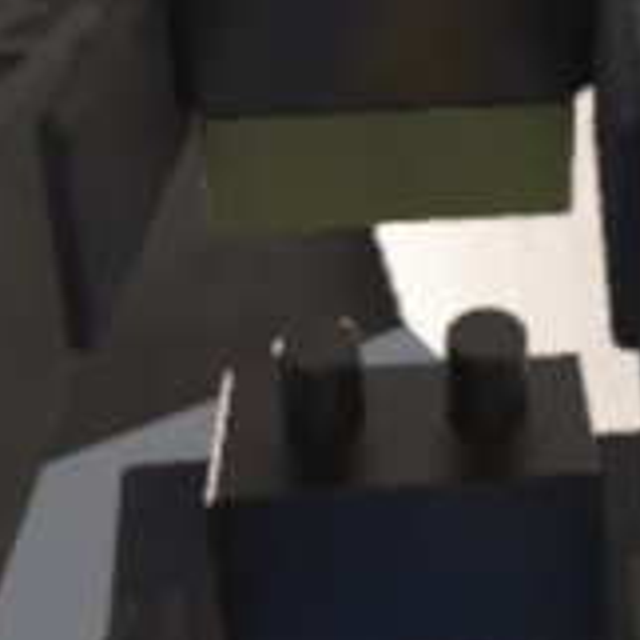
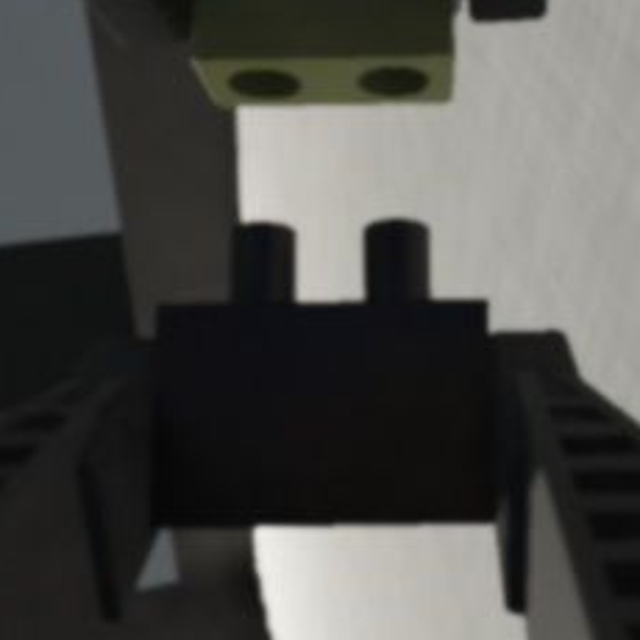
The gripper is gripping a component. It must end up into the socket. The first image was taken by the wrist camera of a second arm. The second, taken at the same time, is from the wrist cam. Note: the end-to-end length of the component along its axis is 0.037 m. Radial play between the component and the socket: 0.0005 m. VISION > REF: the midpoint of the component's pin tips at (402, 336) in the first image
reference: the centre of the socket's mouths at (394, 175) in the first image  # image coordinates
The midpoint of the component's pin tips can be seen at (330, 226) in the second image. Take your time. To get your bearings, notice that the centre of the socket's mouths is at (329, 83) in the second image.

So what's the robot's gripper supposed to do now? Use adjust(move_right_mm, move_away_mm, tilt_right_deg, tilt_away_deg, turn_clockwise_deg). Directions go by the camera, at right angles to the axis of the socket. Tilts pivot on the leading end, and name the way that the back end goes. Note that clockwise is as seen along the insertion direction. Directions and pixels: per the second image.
adjust(-0.1, 0.0, 0, 0, 0)
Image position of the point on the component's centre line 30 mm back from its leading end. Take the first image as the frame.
(411, 553)
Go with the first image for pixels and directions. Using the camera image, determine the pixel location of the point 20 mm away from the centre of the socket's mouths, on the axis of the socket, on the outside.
(401, 342)
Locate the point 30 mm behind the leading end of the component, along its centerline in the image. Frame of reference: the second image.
(329, 467)
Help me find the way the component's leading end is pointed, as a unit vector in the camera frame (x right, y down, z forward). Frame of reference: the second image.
[-0.02, -0.98, 0.18]
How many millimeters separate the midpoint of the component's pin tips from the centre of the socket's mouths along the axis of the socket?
19.2 mm
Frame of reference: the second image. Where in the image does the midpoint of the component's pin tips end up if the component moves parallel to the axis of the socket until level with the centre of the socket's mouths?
(330, 83)
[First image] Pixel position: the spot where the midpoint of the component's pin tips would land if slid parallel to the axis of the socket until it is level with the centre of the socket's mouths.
(395, 175)
